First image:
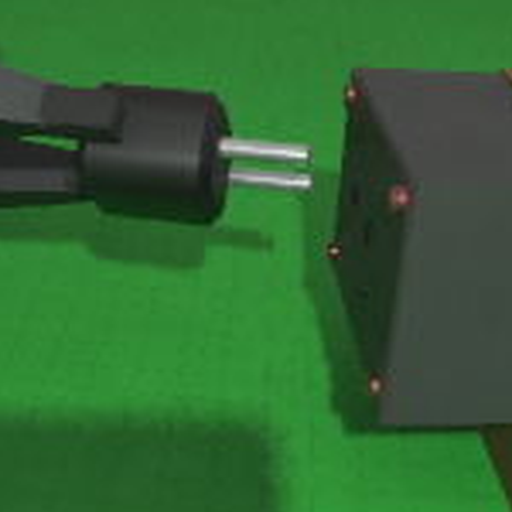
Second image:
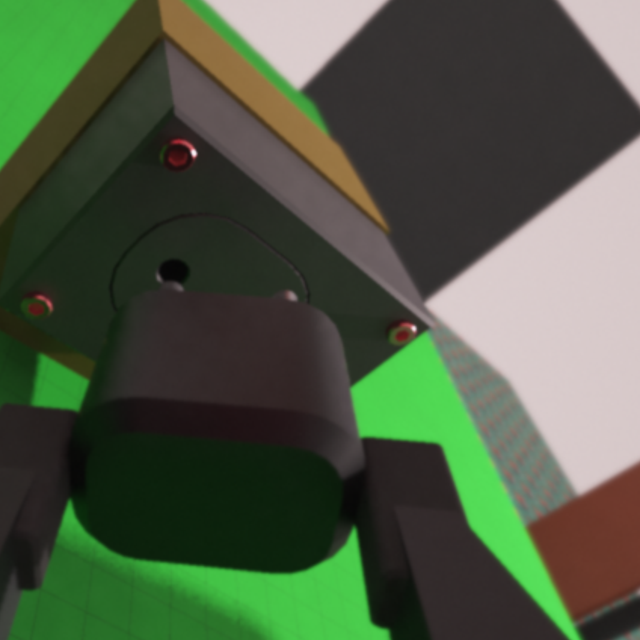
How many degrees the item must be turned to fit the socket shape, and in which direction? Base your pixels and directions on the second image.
40° clockwise

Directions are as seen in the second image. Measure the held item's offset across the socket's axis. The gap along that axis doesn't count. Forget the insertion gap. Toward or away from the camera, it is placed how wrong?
Too much toward the camera

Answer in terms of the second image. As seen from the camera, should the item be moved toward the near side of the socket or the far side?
far

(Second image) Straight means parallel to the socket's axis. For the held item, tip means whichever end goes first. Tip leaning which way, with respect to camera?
Away from the camera.

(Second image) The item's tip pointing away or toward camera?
away

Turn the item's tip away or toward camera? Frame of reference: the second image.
toward

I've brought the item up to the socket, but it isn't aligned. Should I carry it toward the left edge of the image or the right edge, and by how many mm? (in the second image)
The left edge, 2.9 mm

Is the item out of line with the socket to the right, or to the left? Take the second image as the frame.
right

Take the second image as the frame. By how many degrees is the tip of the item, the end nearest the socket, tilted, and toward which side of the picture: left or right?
8° to the right

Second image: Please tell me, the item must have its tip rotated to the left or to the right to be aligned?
To the left.

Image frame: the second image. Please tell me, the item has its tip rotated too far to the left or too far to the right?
Too far to the right.
